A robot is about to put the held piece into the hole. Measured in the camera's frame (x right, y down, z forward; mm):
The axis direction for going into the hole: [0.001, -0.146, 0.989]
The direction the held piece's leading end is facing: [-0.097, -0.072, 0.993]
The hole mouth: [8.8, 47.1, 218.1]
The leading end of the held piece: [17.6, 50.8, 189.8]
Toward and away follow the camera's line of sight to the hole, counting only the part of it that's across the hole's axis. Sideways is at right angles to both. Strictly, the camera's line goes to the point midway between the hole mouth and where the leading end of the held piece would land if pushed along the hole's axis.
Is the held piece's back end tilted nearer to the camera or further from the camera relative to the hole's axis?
nearer
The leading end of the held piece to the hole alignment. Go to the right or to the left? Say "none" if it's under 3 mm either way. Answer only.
left
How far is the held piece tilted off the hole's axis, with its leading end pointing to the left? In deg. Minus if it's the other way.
6
